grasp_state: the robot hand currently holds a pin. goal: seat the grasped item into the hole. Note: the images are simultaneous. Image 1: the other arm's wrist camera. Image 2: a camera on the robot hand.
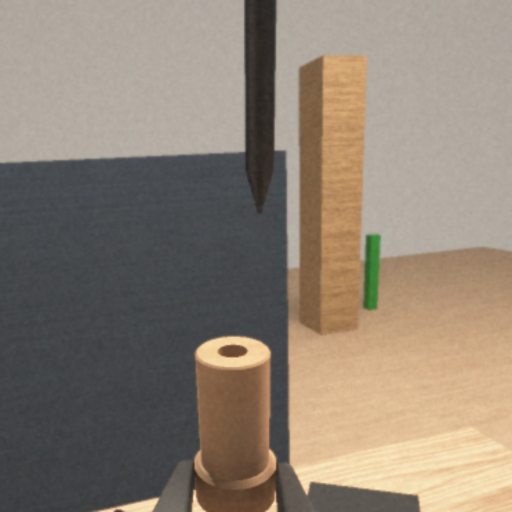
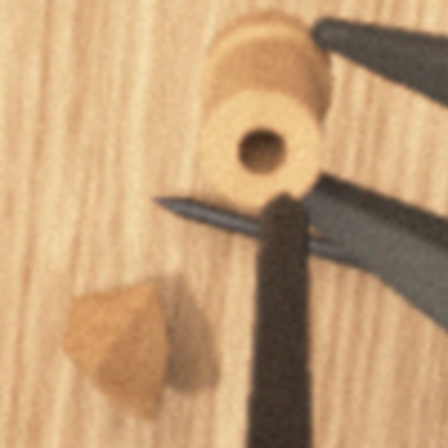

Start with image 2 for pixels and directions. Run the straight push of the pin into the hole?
No. Move the pin 2 mm left and 4 mm to the far side. Then push it straight in.
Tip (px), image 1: [259, 213]
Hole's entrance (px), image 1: [232, 350]
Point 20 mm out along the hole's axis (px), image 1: [230, 246]
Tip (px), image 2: [284, 193]
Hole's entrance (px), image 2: [262, 151]
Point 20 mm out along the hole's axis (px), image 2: [258, 214]
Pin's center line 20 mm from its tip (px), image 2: [282, 273]
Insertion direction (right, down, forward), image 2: [0.04, -0.28, 0.96]
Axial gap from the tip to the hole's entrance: 26 mm
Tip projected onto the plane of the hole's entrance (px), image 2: [285, 115]
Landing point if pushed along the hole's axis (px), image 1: [259, 351]
